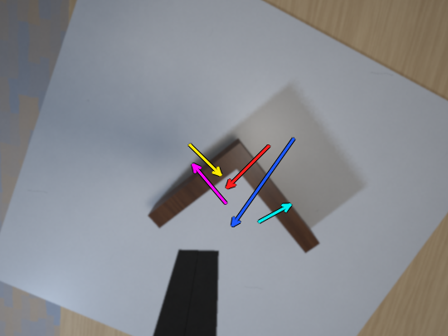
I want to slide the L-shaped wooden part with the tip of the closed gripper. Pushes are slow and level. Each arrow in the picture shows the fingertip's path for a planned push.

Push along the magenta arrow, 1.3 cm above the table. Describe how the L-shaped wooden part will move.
It slides, and turns clockwise by about 15° (seen from above).
